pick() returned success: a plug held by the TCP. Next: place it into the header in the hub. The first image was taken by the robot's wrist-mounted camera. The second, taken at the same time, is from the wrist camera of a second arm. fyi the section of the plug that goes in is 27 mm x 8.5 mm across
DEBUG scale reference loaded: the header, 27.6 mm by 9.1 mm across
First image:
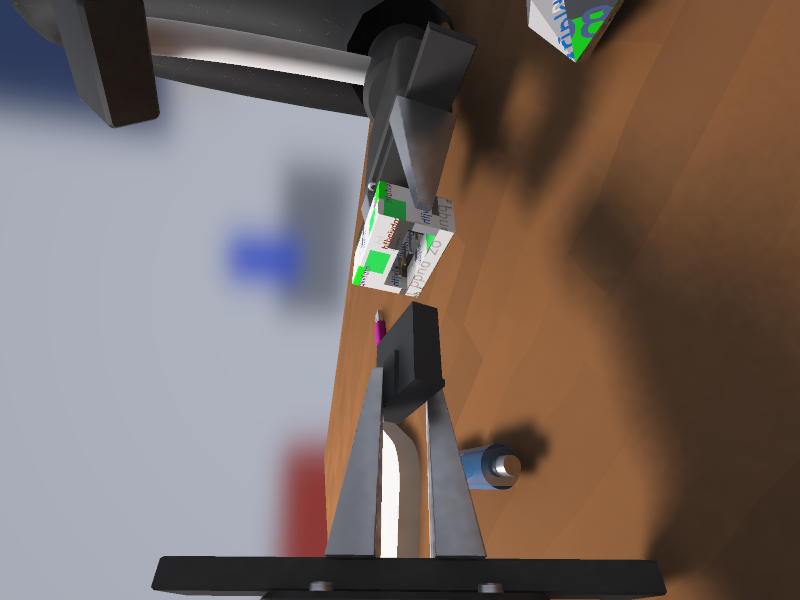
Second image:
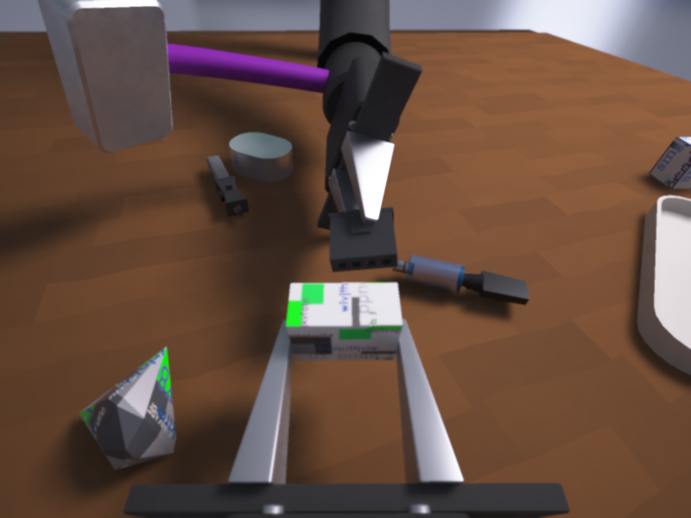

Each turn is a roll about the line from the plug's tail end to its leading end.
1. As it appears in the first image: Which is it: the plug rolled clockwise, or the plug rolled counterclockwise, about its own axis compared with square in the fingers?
Clockwise
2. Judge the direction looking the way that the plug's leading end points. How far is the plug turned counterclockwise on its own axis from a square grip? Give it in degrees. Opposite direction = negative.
-26
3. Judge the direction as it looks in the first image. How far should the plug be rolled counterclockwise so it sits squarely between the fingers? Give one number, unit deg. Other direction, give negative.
26
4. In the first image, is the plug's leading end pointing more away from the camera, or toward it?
Away
